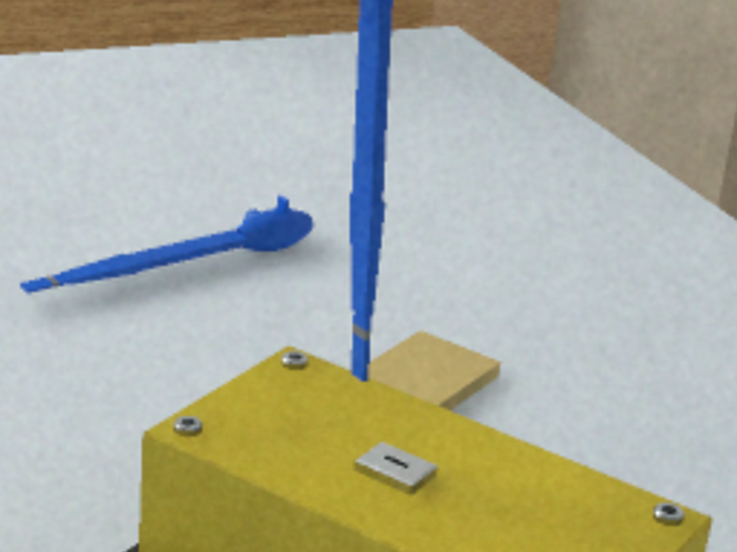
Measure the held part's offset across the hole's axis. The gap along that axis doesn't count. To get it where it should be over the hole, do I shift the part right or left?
right
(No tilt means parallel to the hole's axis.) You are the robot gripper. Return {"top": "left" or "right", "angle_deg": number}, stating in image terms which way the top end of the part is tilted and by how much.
{"top": "left", "angle_deg": 3}
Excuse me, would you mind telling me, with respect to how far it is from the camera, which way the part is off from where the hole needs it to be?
Too far from the camera
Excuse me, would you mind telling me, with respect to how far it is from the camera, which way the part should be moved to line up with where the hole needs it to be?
Nearer the camera
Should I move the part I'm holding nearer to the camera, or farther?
I should move it nearer.
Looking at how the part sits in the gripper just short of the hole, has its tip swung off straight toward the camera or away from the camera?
Its tip has swung 10° toward the camera.
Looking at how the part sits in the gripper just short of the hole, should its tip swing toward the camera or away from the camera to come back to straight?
Its tip should swing 10° away from the camera.
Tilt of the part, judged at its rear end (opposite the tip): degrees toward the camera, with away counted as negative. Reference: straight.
-10°
